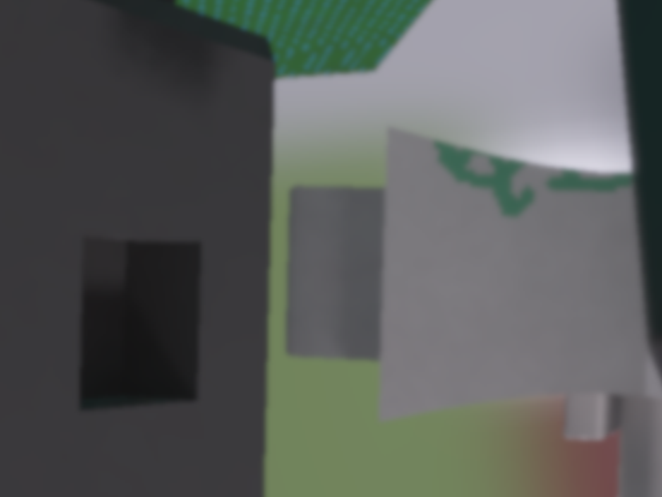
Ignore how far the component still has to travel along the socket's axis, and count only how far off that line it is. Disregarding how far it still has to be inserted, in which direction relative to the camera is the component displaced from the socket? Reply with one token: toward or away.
toward

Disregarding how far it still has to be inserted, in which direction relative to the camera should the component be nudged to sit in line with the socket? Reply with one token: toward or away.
away

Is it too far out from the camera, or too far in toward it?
Too far in toward the camera, 1.3 mm.

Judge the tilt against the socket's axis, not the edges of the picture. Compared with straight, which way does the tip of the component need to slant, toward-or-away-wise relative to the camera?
Away from the camera

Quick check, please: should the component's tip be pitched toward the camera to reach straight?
No

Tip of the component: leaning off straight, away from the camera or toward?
Toward

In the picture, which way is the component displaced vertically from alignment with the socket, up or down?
Up

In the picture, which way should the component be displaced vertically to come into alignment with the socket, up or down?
Down

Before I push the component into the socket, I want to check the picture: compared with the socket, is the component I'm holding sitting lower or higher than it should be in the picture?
higher
